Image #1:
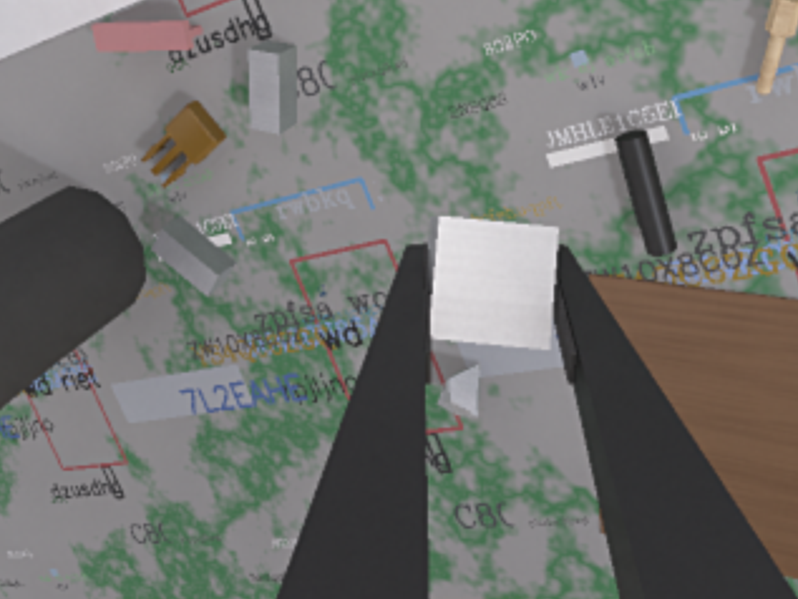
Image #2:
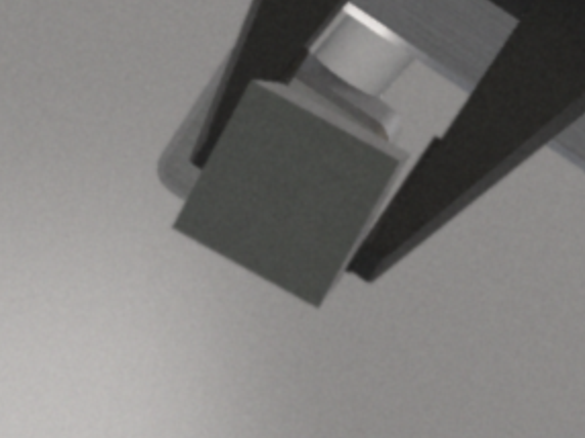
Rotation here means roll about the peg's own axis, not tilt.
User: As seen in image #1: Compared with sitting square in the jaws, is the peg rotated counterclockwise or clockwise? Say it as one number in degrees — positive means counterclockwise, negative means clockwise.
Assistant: -5.4
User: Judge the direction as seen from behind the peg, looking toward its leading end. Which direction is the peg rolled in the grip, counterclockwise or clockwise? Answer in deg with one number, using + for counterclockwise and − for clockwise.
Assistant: -5.4
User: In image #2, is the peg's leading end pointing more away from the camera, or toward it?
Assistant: toward
